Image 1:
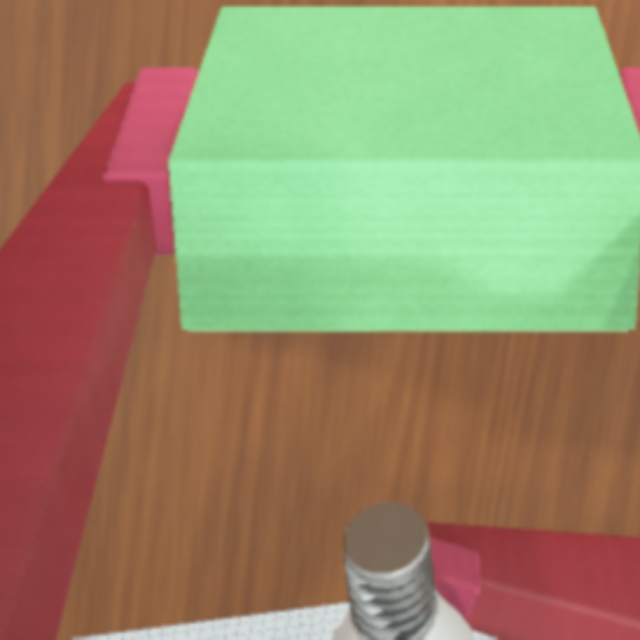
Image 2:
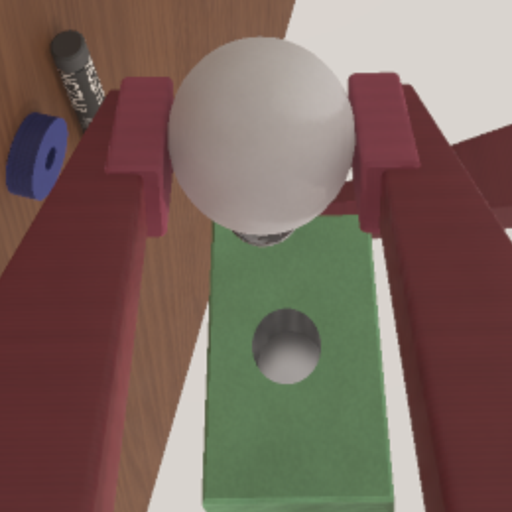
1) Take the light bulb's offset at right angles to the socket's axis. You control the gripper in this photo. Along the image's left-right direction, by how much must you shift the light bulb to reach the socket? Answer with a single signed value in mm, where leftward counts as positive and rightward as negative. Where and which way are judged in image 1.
-3.2 mm
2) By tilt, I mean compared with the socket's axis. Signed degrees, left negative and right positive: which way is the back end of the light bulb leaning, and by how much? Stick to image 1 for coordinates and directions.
+5°
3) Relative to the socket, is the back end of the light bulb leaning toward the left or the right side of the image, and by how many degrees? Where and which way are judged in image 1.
Toward the right side, 5 degrees
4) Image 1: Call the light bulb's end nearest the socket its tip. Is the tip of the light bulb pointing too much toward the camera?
No
